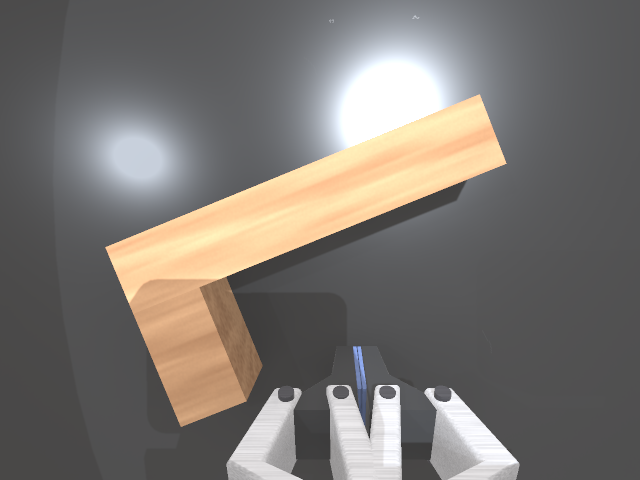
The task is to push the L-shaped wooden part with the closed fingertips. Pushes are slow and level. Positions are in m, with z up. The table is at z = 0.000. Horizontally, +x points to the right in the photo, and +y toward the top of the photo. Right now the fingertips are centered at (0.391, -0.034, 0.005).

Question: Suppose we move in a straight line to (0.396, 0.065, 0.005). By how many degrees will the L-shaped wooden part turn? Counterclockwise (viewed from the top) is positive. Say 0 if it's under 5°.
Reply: 28

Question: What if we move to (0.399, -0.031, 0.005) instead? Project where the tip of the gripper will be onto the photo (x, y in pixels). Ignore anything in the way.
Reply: (381, 361)
